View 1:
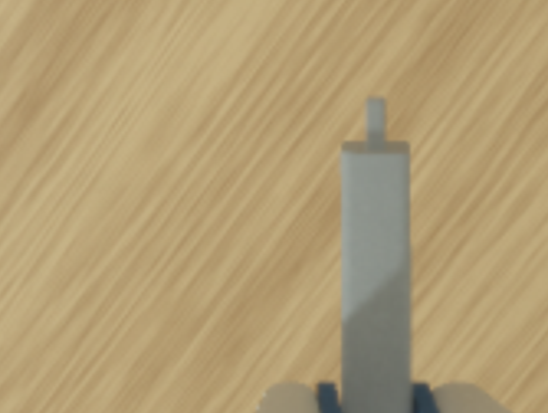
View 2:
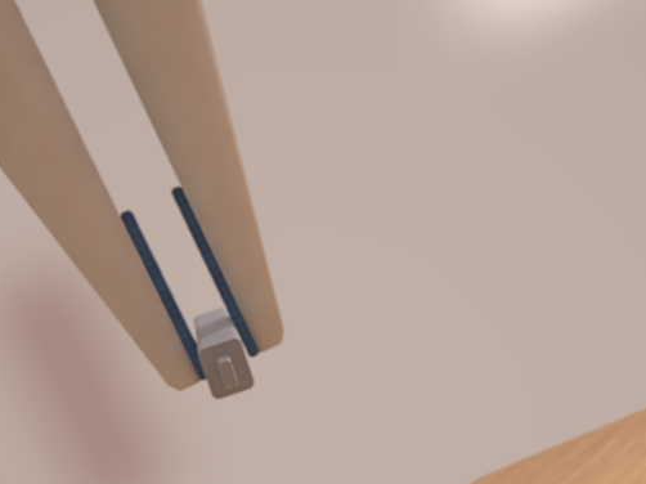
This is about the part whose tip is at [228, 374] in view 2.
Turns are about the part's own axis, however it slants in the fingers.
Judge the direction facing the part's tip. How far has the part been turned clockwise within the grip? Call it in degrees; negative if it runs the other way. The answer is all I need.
7
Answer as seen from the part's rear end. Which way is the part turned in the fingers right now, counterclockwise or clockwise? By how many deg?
7 degrees counterclockwise
